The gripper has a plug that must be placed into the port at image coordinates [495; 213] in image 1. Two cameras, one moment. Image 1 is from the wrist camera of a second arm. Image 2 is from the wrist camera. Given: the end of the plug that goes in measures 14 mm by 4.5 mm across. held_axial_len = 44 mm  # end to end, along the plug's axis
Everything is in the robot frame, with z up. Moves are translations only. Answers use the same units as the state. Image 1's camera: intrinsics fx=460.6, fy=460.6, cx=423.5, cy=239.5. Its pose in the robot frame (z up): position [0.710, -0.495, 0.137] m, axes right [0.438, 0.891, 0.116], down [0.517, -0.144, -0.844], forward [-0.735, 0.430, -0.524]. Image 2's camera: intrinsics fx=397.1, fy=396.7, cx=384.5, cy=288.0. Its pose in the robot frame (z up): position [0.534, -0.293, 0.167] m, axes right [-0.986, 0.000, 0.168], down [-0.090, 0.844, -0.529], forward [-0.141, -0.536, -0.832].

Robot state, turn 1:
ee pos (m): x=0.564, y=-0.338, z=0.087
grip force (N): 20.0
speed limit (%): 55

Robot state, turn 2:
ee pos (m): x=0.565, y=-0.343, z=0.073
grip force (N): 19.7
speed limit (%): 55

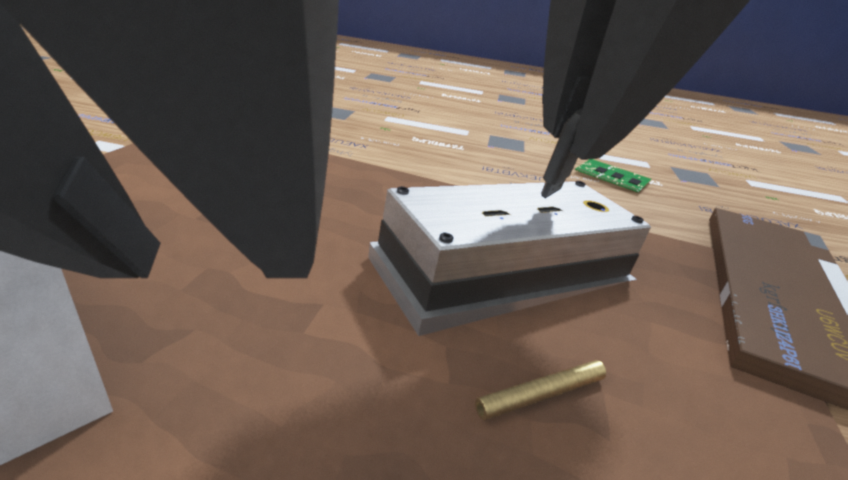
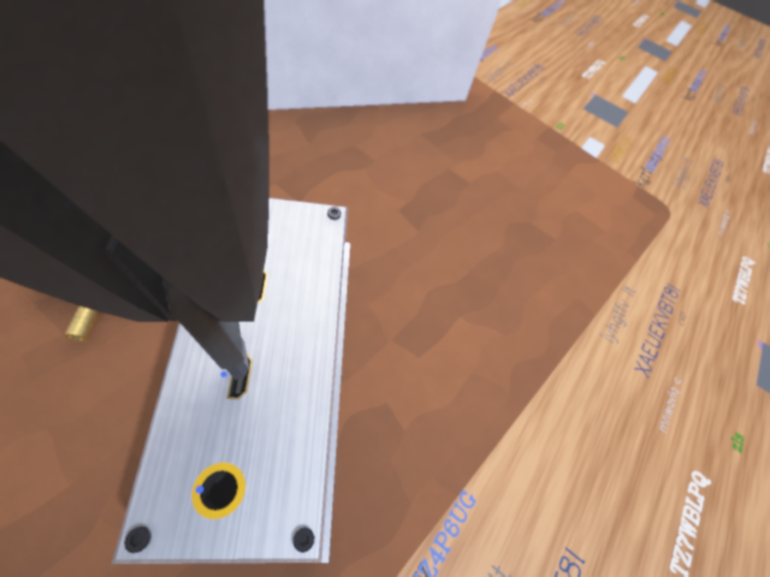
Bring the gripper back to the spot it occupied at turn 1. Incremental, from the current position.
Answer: x=-0.001, y=0.005, z=0.014
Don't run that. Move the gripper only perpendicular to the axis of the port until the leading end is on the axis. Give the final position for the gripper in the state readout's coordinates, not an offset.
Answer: x=0.566, y=-0.373, z=0.075
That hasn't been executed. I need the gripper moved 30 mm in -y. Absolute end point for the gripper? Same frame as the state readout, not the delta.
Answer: x=0.565, y=-0.373, z=0.073
